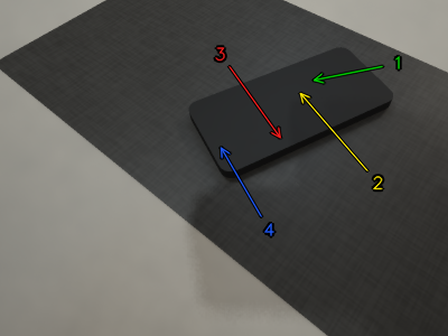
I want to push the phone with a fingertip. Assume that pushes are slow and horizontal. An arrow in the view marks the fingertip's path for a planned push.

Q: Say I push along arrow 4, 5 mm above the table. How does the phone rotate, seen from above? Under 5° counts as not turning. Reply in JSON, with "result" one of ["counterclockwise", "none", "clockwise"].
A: {"result": "clockwise"}

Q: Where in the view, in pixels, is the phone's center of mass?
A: (292, 105)

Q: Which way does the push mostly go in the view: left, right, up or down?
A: up

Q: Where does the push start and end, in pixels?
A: From (261, 216) to (221, 148)
